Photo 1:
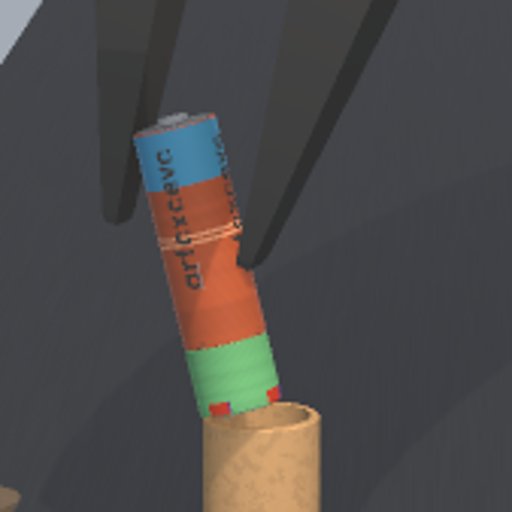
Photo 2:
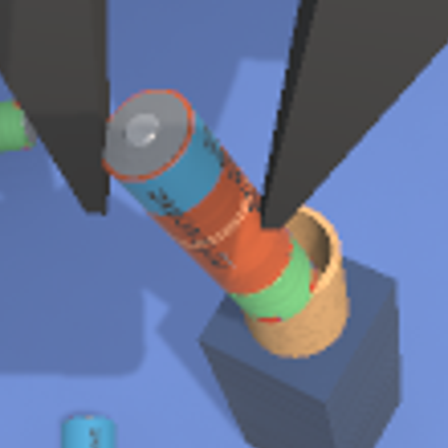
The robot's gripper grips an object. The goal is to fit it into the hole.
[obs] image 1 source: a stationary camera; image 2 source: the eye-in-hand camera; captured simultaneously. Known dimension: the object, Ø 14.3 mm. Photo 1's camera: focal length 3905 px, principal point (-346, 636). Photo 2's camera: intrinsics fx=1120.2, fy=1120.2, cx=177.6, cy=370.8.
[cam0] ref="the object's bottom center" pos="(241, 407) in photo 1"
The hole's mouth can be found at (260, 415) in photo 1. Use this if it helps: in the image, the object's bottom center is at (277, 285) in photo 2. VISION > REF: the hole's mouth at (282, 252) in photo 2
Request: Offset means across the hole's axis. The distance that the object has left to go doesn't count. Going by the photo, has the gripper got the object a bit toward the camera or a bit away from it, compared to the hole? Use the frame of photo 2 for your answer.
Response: A bit toward the camera, 8 mm.
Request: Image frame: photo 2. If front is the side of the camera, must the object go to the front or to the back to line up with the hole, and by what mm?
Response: To the back, 8 mm.
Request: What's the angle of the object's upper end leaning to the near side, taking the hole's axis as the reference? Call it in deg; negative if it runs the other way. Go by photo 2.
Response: -3
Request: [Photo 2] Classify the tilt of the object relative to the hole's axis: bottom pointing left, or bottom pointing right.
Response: Right
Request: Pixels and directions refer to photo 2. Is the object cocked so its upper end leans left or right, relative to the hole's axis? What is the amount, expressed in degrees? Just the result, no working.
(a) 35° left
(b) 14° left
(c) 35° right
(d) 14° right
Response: b
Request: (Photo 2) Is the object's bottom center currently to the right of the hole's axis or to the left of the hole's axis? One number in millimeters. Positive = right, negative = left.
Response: -2
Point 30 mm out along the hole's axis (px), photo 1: (260, 245)
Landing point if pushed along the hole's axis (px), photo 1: (241, 425)
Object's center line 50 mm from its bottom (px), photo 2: (144, 133)
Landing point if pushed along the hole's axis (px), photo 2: (279, 293)
